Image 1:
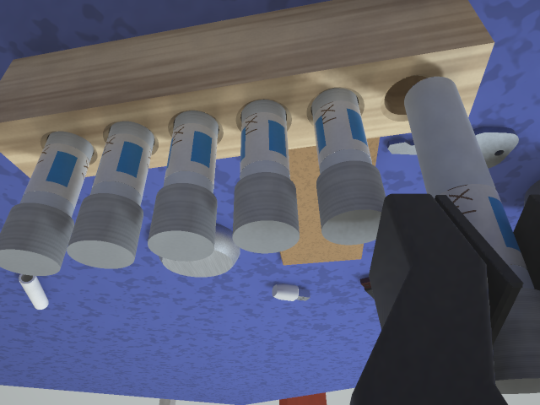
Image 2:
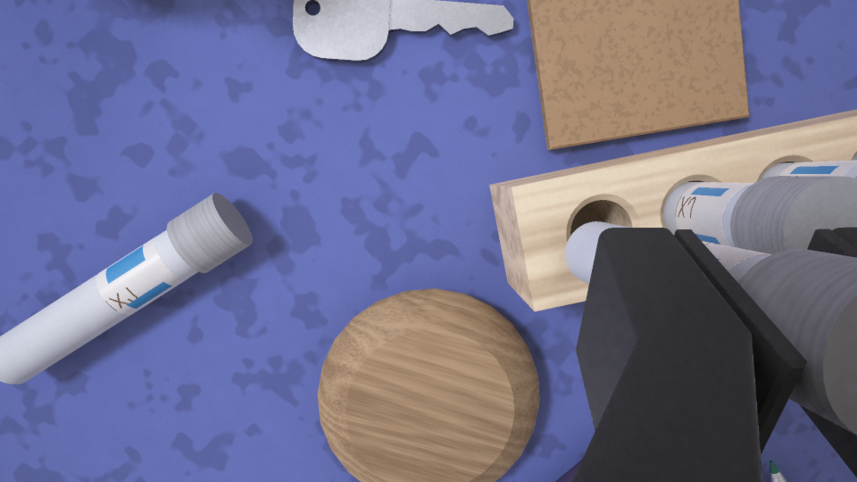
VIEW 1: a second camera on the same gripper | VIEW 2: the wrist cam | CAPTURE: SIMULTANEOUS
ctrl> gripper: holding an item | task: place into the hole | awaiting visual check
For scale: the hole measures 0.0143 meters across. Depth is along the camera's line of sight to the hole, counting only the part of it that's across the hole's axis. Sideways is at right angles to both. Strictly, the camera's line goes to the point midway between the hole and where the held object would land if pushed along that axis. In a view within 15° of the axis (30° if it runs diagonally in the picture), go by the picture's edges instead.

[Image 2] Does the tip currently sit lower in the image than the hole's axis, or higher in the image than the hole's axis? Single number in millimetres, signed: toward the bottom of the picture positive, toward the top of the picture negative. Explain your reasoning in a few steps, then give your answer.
Tip at [593, 252], hole at [603, 231]
Gap along the axis ≈ 3.0 mm
Pushed straight in, it lands at [589, 250]
Its miss has a component of 22.0 px toward the bottom of the picture
Scale that way ≈ 4.48 px/mm
Offset = 22.0 / 4.48 = 4.9 mm
Answer: +4.9
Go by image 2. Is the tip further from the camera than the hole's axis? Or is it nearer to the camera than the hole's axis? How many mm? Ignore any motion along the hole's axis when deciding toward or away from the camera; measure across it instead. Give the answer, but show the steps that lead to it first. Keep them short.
Image 2: tip at [593, 252], hole at [603, 231]
Image 1: tip at [429, 95], hole at [410, 99]
Let g be the gap along the axis, d the offset away from image 2's camera, and s the offset downward in image 2
s ≈ 4.9 mm
In image 2 it looks -0.7 mm out along the axis: 0.35 g + 0.94 d - 0.05 s = -0.7
In image 1 it looks 0.8 mm out along the axis: 0.7 g - 0.56 d - 0.45 s = 0.8
Solving: g = 3.0 mm, d = -1.6 mm
Answer: 1.6 mm nearer
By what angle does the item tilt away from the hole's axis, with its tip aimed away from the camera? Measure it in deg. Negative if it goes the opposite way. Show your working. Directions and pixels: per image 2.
Tip at [593, 252]
50 mm back along its center line: [741, 302]
If it were straight, that would be at [721, 304]
The difference has a component of 18.1 px further from the camera
At about 7.36 px/mm, that's 18.1 / 7.36 = 2.5 mm
Its back end leans asin(2.5 / 50) = 3° that way, so its tip points nearer to the camera
Answer: -3
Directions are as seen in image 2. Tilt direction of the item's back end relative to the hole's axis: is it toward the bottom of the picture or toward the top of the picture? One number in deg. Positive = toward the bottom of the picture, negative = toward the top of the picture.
-1
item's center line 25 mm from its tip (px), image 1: [451, 164]
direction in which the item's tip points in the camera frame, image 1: [0.03, -0.83, 0.56]
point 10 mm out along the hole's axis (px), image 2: [620, 236]
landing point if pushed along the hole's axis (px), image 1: [426, 87]
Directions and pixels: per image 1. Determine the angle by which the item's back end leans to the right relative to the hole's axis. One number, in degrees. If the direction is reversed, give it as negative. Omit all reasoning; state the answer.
-3
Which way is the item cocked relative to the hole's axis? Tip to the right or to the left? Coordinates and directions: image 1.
right
